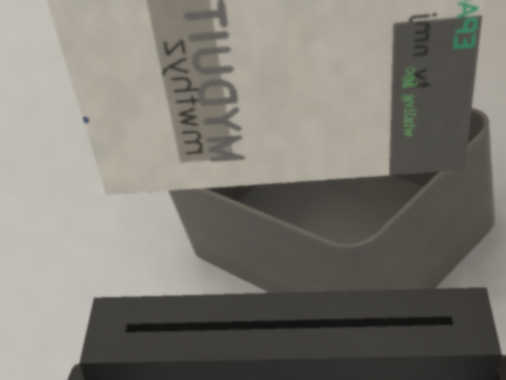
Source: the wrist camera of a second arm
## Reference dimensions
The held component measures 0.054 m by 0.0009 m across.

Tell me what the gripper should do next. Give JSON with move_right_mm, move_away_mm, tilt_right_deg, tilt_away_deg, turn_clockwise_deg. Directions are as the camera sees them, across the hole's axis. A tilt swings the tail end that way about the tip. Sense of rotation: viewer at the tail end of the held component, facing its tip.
{"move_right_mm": -0.1, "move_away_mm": -5.8, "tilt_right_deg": 3, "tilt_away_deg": 2, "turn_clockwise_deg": 0}
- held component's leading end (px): (281, 181)
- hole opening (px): (287, 324)
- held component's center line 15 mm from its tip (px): (273, 92)
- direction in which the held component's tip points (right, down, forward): [0.11, 0.63, 0.77]
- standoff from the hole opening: 24.7 mm
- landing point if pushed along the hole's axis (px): (286, 300)
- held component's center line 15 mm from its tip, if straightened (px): (277, 90)
